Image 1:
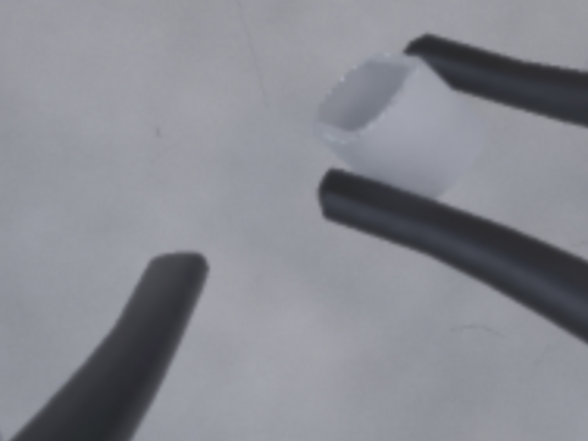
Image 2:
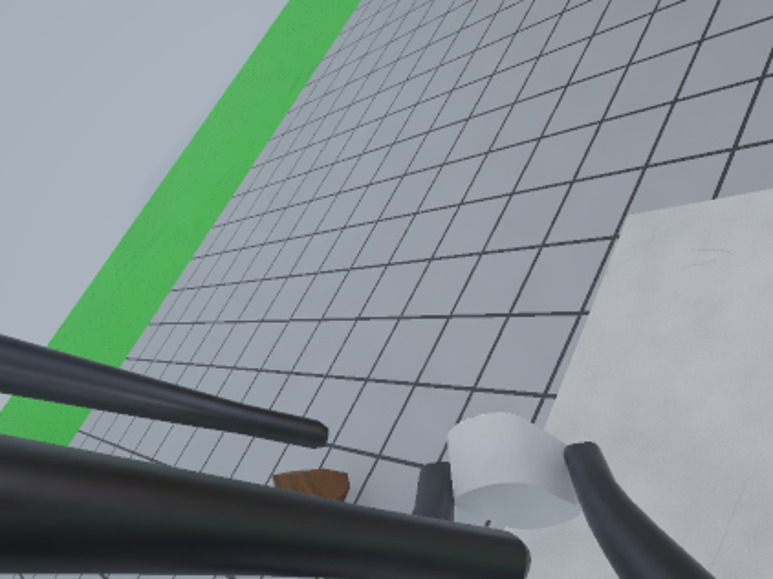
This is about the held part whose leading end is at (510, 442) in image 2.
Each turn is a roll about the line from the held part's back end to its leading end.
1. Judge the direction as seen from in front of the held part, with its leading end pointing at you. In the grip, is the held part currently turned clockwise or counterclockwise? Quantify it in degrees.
29° clockwise
